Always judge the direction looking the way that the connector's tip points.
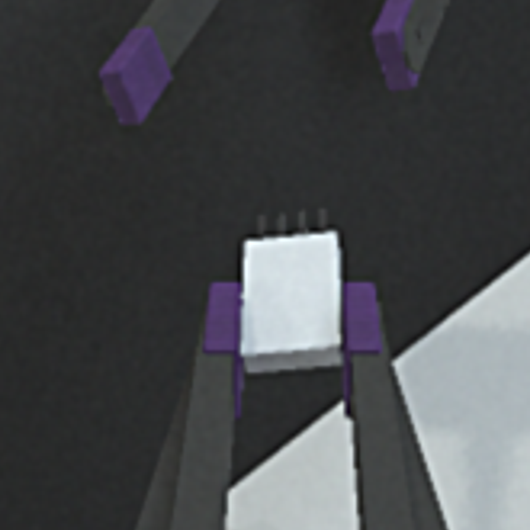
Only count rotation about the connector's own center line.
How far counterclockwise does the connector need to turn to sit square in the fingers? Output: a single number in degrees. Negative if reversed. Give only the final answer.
-8

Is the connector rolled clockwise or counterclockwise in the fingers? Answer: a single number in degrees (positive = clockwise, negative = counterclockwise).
-8
